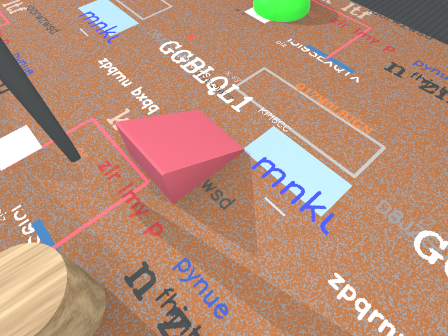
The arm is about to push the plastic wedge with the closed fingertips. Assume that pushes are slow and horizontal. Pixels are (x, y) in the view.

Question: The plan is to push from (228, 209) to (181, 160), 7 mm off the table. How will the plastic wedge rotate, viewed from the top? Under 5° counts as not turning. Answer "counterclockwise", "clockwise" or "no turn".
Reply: no turn
